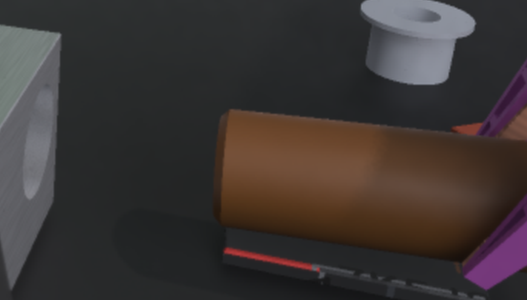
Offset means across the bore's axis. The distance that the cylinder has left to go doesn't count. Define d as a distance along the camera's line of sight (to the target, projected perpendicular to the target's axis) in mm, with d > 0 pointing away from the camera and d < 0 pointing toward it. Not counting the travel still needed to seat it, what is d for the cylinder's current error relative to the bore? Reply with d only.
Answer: 4
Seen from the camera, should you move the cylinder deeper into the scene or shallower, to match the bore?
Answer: Shallower
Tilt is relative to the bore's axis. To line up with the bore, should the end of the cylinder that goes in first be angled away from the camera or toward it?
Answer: toward
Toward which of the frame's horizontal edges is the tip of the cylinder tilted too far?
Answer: Toward the bottom edge
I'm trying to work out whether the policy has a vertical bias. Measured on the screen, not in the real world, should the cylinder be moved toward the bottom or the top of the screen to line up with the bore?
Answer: Bottom
